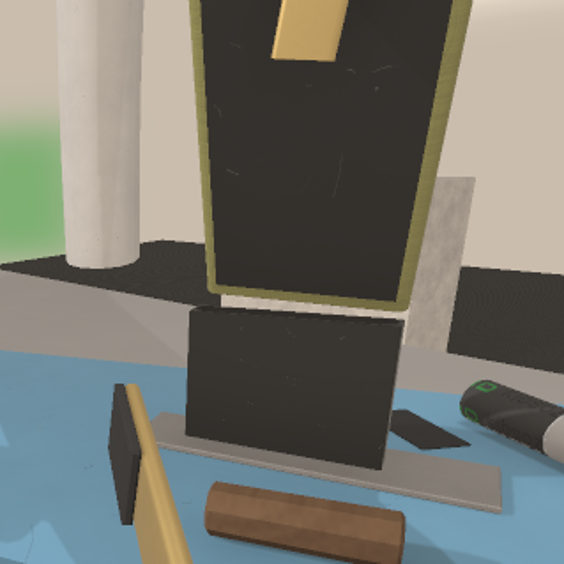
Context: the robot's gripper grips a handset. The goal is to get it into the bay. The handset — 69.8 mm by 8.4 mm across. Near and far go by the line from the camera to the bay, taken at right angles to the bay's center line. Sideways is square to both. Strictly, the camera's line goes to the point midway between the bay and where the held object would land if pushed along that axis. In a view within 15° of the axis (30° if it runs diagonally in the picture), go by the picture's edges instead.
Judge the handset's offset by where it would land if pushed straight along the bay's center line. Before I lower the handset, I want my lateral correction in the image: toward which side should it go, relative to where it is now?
The left.
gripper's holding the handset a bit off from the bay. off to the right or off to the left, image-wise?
to the right
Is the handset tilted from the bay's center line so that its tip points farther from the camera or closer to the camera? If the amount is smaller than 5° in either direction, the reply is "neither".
farther
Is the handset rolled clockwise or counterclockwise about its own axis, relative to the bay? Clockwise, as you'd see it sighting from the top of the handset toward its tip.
counterclockwise
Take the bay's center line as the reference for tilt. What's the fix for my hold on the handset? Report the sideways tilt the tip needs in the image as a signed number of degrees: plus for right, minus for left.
-1.5°
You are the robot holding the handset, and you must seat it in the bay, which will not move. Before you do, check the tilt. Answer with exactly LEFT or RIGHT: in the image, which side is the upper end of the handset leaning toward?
LEFT
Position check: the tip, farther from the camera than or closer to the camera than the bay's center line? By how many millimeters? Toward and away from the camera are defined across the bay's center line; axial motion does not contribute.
Can't tell exactly from this view: somewhere between 0 mm and 13 mm farther. A closer look or another angle would help.
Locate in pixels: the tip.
(302, 296)
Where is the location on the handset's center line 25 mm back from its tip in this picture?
(305, 240)
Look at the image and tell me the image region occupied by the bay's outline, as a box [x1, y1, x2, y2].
[196, 306, 398, 324]
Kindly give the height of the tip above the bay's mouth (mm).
5
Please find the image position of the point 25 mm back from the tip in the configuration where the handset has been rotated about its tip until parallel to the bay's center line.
(308, 227)
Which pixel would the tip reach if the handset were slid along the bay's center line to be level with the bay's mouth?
(301, 310)
